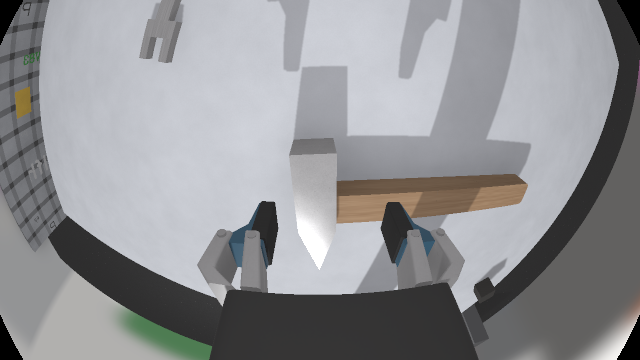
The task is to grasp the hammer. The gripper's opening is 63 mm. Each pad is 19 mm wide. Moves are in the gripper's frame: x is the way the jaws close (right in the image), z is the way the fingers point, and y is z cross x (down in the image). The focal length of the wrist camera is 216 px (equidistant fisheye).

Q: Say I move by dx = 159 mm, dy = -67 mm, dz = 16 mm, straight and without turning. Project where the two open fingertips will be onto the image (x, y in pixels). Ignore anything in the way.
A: (509, 118) and (547, 130)

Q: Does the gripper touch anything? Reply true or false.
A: false

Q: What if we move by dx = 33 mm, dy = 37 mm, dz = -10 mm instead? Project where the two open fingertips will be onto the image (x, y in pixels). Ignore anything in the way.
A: (331, 269) and (418, 263)

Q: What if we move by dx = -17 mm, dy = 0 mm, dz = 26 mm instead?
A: (258, 190) and (349, 192)
